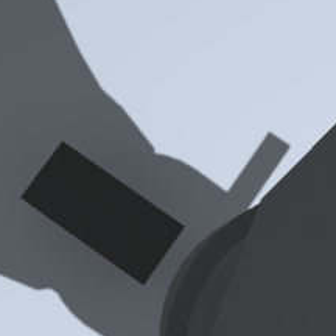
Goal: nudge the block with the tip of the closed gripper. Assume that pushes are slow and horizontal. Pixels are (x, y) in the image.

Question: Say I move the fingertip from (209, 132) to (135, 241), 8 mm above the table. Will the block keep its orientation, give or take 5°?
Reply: No
